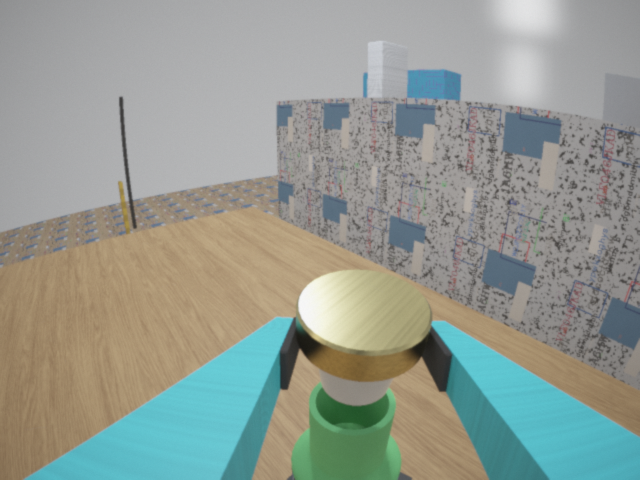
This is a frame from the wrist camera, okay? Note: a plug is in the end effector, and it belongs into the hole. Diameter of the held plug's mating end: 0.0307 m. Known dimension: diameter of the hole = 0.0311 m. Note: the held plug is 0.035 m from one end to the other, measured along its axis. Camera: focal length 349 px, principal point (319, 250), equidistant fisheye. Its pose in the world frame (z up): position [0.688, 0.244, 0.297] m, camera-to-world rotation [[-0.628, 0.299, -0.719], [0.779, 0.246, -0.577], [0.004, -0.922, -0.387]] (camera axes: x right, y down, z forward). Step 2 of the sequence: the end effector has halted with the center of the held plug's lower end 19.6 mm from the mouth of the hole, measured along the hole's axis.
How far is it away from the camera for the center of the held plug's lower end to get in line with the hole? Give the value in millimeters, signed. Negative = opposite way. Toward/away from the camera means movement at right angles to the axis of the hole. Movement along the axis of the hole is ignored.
6
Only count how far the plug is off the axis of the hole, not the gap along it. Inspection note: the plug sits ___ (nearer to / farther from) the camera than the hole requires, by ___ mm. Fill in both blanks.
Nearer to, 6 mm
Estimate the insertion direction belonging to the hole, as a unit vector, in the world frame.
[0.00, 0.00, -1.00]
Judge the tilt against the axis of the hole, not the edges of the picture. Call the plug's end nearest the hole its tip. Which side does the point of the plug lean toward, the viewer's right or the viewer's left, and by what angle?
The viewer's left, 2°
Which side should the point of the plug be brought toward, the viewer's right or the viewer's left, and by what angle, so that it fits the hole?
The viewer's right, 2°
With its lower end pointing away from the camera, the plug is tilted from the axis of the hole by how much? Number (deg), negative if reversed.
5
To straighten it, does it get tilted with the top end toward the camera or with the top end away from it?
Top away
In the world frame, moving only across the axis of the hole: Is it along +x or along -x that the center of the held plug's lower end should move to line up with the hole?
-x
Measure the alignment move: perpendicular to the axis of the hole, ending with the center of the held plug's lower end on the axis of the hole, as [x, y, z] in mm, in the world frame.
[-5.0, -3.1, 0.0]
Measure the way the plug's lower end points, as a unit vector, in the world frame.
[-0.06, -0.08, -0.99]
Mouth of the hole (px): (352, 401)
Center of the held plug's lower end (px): (355, 377)
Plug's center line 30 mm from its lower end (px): (363, 316)
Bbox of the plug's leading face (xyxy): [320, 353, 389, 405]
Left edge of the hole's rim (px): (316, 397)
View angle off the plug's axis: 41°
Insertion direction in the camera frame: [0.00, 0.92, 0.39]
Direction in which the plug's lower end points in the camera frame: [-0.02, 0.88, 0.48]
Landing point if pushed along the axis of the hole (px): (352, 411)
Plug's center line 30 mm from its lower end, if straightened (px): (360, 310)
